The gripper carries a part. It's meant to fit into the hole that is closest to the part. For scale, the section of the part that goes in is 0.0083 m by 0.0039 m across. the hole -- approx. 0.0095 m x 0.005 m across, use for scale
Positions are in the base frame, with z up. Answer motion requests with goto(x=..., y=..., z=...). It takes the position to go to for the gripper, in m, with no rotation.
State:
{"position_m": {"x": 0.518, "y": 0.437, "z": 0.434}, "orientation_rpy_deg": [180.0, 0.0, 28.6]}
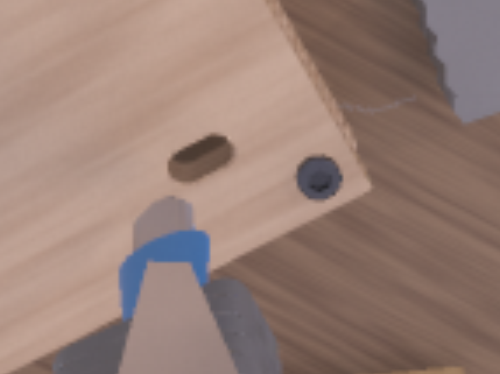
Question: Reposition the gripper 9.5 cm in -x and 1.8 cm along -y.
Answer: goto(x=0.423, y=0.419, z=0.434)
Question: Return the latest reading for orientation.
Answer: [180.0, 0.0, 28.6]
